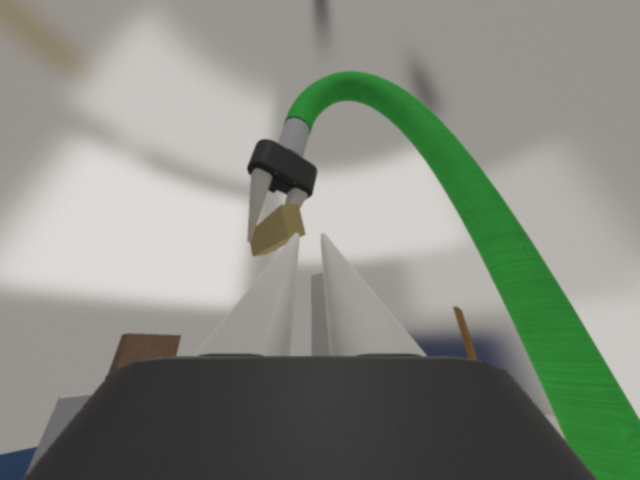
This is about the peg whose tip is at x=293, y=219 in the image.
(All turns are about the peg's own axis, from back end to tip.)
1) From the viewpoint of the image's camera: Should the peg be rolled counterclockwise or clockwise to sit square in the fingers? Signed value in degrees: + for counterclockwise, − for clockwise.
-28

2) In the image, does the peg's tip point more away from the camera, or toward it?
toward

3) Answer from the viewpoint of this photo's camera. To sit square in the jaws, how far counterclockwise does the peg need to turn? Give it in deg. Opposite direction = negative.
-28

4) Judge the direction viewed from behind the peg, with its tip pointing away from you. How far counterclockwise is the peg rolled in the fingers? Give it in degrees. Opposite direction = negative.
-28

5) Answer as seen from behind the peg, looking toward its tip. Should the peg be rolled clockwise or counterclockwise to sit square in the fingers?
counterclockwise
